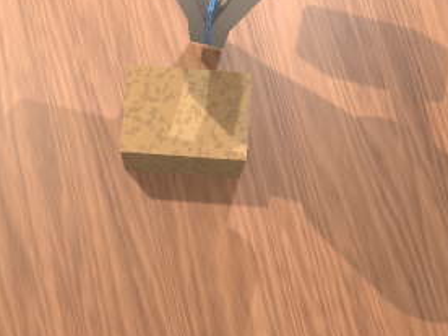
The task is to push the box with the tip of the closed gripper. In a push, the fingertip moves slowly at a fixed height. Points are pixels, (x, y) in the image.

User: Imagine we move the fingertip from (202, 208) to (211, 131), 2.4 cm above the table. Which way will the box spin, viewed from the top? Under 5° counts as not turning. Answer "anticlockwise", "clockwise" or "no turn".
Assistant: anticlockwise
